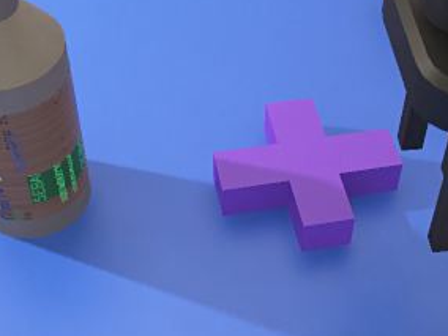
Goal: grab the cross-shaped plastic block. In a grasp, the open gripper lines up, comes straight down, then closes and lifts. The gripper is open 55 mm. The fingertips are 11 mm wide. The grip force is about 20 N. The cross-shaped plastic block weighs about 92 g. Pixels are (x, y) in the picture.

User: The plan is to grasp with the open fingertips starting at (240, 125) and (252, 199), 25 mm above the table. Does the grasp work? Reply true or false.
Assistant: false
